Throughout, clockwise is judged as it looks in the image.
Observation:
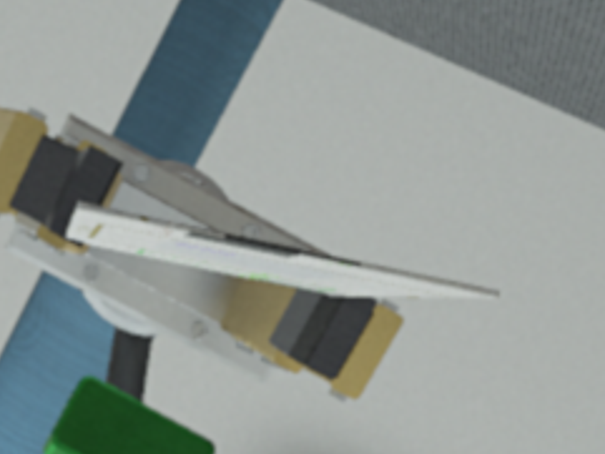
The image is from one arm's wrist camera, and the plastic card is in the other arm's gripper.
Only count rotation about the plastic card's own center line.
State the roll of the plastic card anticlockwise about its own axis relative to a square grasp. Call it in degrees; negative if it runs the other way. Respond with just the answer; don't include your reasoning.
16
